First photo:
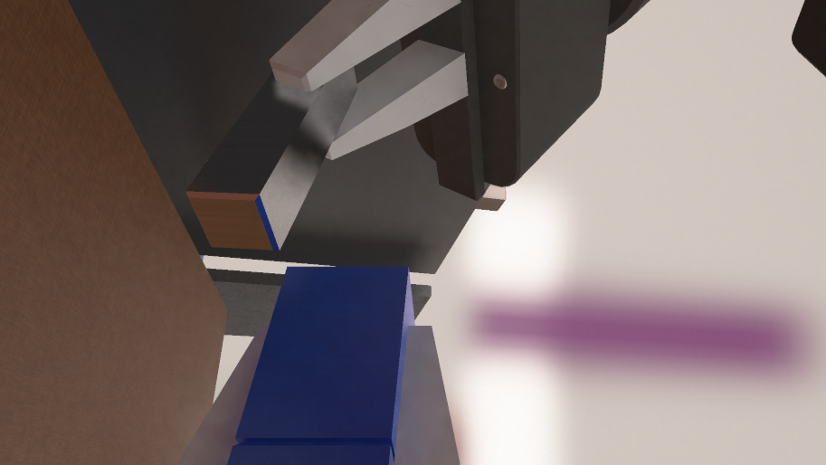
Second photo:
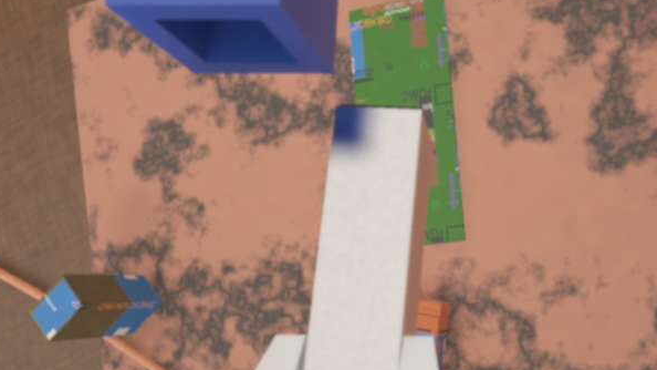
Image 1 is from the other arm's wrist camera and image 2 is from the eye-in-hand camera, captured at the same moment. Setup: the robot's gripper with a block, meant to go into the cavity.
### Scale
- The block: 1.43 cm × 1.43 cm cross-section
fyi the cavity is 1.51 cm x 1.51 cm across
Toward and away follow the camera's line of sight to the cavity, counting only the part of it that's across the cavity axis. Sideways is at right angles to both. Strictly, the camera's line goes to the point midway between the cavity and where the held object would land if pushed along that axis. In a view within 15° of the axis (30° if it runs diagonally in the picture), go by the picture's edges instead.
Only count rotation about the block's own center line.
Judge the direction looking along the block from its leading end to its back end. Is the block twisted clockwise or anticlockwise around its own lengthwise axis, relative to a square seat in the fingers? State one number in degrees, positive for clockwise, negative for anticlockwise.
+2
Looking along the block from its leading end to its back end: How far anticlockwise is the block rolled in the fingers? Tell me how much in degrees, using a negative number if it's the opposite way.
-2
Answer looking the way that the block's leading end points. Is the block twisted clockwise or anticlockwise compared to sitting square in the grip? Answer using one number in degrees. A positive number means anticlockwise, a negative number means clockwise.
+2
